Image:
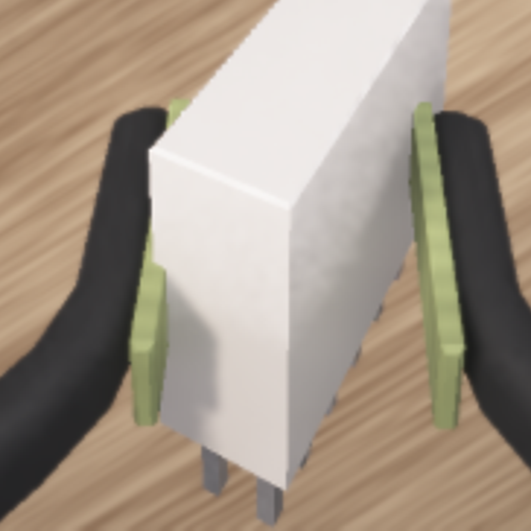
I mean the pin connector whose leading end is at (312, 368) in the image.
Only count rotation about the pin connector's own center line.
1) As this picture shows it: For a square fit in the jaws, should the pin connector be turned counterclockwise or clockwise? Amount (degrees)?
counterclockwise, 26.7 degrees
